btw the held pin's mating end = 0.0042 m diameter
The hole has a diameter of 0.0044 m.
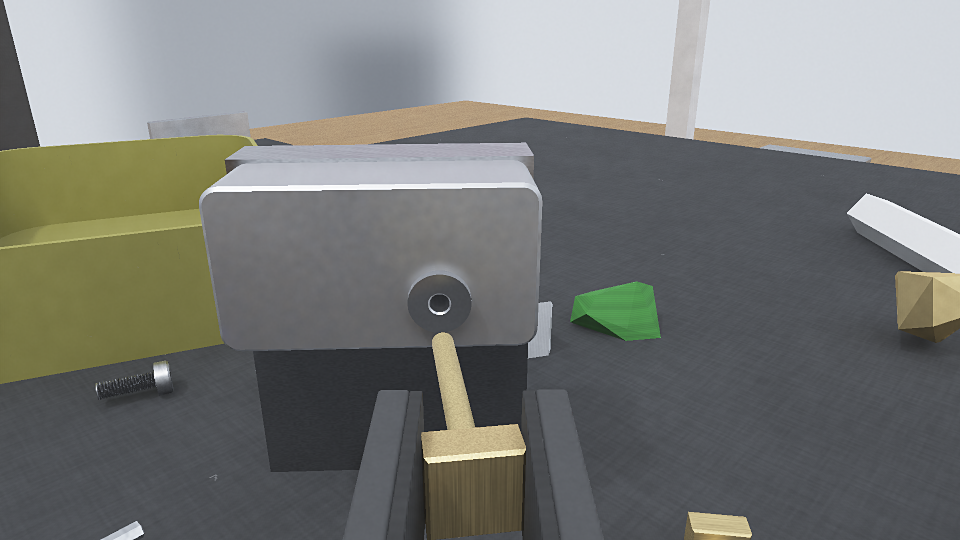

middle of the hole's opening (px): (439, 304)
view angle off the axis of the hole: 25°
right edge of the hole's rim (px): (449, 304)
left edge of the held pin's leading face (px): (431, 342)
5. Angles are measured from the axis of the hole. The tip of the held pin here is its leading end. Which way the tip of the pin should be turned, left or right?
It should be turned to the right.
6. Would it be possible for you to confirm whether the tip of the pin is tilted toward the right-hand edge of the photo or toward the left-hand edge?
It is tilted toward the left-hand edge.
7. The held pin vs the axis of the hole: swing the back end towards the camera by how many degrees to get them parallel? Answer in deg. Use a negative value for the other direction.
-1
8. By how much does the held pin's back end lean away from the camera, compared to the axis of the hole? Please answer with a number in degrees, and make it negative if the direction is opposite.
-1
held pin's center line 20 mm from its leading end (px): (454, 395)
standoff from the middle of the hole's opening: 17.4 mm
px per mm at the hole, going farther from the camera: 4.2
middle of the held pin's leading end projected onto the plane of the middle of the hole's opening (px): (442, 304)
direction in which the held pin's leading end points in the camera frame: [-0.14, -0.35, 0.93]
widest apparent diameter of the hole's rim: 20 px
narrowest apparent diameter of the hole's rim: 18 px
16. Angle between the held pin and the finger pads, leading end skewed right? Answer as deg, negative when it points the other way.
-8
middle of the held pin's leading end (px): (442, 341)
